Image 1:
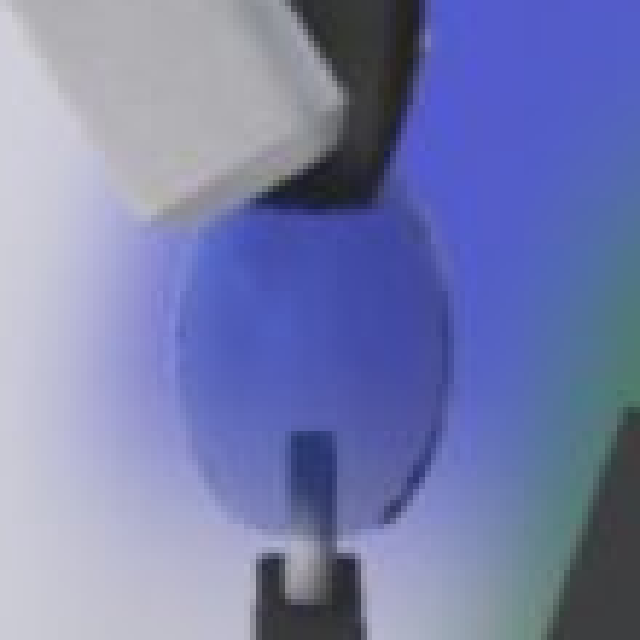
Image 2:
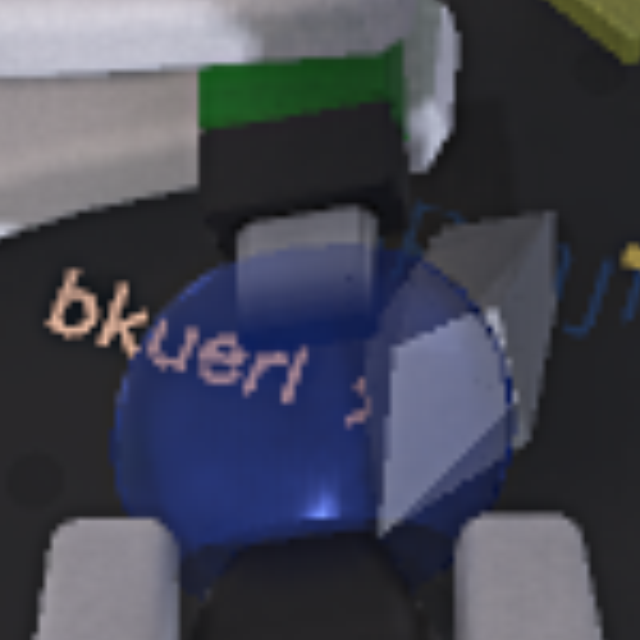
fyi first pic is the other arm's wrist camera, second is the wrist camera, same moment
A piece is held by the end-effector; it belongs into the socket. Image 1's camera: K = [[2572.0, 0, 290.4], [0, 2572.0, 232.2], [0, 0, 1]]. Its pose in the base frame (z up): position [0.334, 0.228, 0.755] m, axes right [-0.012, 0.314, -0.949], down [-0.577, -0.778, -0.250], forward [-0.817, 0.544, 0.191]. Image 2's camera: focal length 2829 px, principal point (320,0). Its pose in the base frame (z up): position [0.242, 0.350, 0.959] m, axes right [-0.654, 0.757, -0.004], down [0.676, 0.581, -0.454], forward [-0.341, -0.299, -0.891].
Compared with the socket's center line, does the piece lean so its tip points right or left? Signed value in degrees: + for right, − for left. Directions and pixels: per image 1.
0
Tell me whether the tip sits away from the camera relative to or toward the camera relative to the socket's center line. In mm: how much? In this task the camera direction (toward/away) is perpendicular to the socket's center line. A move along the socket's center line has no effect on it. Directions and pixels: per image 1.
0 mm
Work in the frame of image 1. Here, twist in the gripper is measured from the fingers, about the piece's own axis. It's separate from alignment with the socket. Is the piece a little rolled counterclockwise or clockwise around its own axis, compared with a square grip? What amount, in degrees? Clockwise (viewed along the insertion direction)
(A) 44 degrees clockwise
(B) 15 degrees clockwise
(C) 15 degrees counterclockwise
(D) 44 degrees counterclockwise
C
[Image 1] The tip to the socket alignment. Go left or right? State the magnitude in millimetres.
0 mm
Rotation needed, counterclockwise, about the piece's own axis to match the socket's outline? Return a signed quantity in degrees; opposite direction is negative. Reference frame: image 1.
0
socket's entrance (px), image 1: (308,584)
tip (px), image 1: (310,581)
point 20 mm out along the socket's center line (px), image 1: (309,278)
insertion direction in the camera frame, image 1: [0.00, 0.98, 0.19]
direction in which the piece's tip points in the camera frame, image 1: [-0.01, 0.98, 0.19]
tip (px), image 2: (306,225)
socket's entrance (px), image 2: (306,222)
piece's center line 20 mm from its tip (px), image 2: (313,485)
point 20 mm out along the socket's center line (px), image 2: (313,481)
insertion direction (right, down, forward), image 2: [-0.02, -0.78, 0.63]
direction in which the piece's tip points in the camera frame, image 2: [-0.03, -0.78, 0.62]
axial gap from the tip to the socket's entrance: 0 mm
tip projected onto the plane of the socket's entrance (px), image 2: (306,223)
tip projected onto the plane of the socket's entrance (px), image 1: (310,584)
